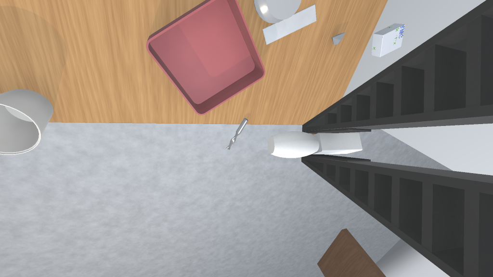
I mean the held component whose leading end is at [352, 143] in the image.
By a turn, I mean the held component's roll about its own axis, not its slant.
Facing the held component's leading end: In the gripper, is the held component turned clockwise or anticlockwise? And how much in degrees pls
Clockwise, 13.6°

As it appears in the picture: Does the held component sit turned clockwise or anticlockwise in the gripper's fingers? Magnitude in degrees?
Anticlockwise, 13.6°
